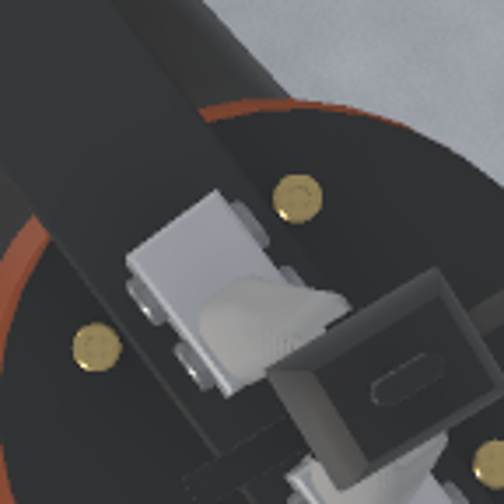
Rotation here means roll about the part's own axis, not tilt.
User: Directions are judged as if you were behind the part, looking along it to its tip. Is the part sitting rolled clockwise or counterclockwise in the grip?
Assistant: Counterclockwise
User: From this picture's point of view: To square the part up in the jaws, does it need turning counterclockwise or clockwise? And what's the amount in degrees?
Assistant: Counterclockwise, 5°
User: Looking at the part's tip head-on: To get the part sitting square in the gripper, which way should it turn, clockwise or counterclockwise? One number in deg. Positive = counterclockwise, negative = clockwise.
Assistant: 5
